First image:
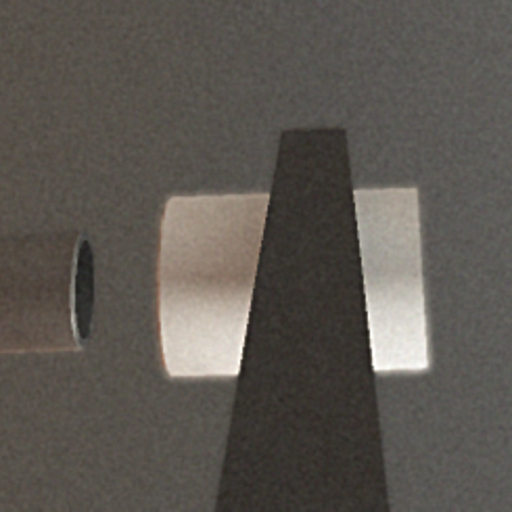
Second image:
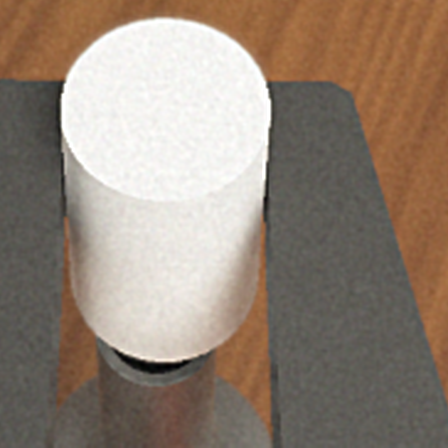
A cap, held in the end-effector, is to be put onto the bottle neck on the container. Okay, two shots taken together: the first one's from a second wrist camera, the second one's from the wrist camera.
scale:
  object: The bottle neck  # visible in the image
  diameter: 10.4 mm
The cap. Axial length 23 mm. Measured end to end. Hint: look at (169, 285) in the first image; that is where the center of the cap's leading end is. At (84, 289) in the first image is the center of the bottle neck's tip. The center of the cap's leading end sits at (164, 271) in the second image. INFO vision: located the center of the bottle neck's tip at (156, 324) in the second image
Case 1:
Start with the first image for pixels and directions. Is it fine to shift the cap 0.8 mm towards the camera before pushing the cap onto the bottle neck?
Yes. It's already straight, so go ahead.
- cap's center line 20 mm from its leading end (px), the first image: (387, 277)
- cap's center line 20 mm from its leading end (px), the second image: (165, 130)
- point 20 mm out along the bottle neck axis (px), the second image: (156, 193)
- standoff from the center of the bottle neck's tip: 7.7 mm
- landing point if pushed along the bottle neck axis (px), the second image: (164, 319)
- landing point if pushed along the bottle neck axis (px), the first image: (86, 288)
